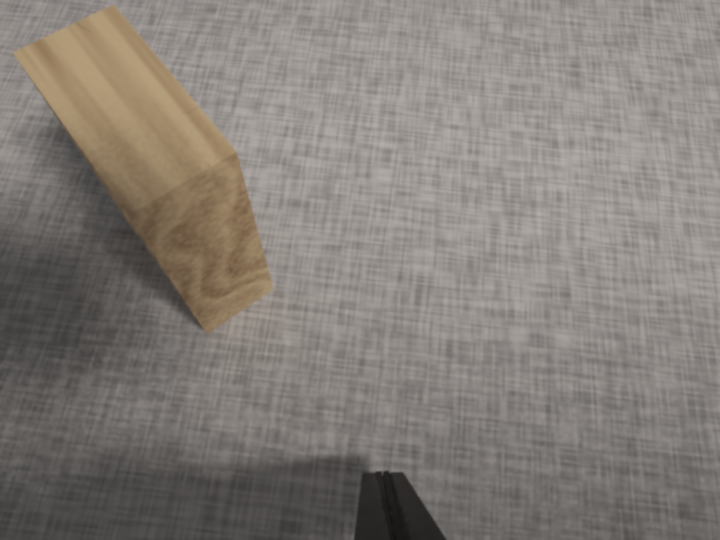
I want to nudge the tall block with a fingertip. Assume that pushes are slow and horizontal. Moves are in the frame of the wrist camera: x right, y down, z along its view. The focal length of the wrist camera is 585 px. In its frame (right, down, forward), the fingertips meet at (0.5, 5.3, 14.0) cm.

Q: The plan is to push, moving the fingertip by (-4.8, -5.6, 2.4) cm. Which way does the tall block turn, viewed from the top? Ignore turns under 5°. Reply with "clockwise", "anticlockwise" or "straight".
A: straight

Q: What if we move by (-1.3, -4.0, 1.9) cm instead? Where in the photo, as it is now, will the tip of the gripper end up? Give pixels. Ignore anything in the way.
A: (330, 318)

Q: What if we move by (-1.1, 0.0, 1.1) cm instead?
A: (339, 477)

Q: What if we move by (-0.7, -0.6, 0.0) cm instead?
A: (354, 469)

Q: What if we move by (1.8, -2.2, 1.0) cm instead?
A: (452, 392)
